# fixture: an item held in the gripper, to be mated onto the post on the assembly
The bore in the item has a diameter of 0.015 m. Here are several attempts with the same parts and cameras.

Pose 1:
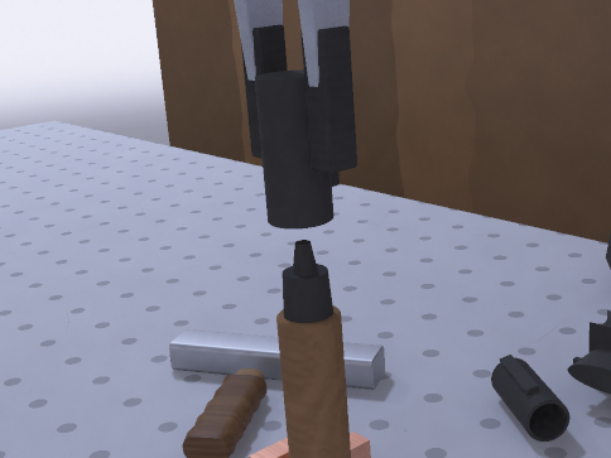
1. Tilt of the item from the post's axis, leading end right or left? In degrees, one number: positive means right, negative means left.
0

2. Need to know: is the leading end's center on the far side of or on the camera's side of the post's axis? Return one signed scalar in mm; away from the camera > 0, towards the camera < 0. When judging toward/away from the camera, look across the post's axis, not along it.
0.0

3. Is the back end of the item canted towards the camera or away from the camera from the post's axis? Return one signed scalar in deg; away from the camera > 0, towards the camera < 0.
0
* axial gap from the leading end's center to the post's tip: 6.5 mm

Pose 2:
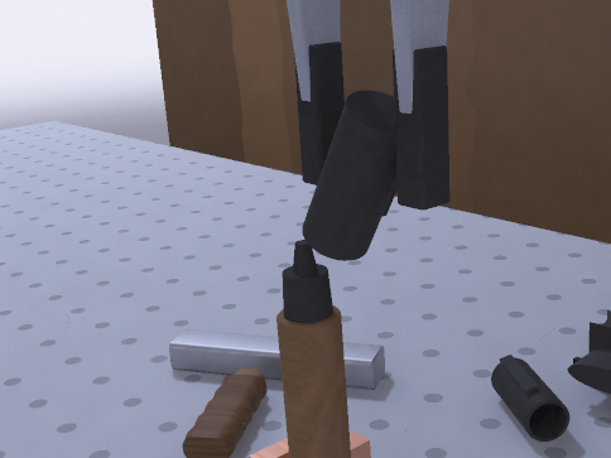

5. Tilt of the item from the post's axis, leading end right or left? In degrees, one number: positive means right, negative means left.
-19

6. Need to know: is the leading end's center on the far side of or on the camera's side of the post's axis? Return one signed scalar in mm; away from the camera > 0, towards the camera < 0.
-12.9

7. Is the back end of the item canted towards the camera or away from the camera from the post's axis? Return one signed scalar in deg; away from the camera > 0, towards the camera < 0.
-23
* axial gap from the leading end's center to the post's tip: 4.7 mm

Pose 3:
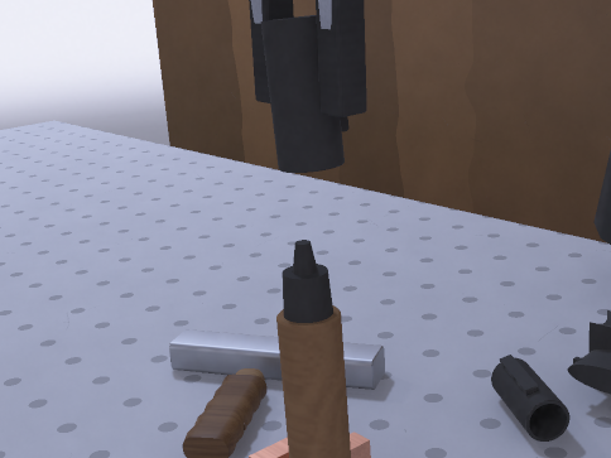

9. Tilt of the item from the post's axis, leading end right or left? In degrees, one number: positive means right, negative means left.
+2

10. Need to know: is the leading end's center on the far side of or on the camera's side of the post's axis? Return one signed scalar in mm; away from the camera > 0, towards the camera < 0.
+2.6

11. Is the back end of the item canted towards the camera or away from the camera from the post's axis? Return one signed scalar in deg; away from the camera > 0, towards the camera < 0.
+2
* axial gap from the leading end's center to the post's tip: 20.4 mm
